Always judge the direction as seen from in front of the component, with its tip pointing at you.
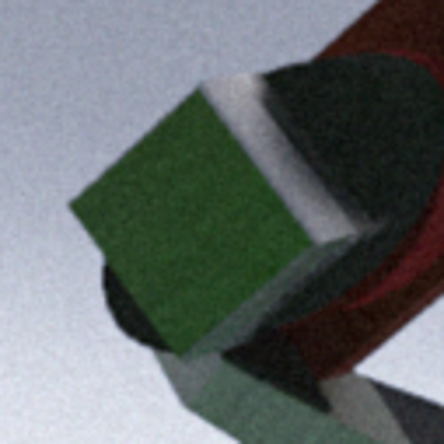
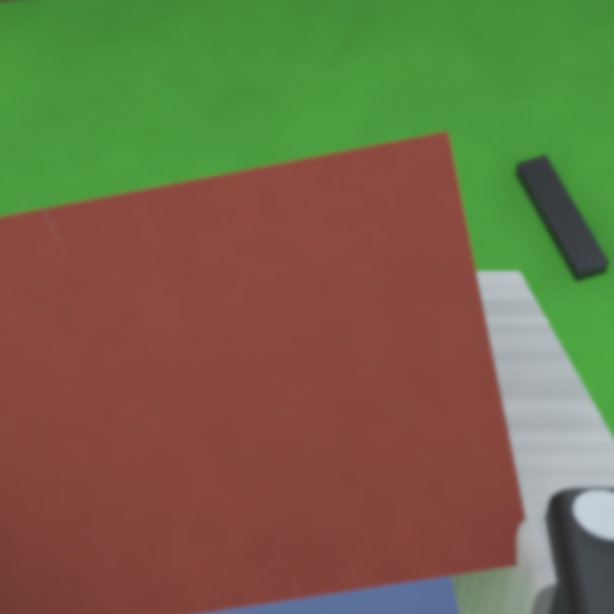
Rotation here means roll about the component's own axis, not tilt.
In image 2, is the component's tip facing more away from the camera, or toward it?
away
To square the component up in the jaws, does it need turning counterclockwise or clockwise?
counterclockwise
